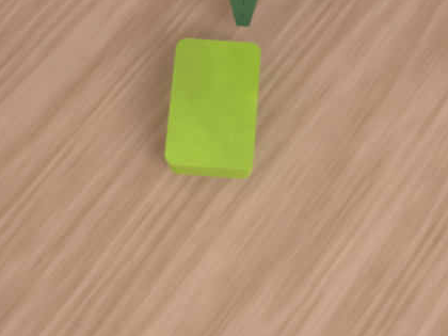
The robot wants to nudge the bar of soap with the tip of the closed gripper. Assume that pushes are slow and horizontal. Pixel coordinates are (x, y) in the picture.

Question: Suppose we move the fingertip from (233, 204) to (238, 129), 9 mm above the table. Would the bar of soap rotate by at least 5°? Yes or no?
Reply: Yes
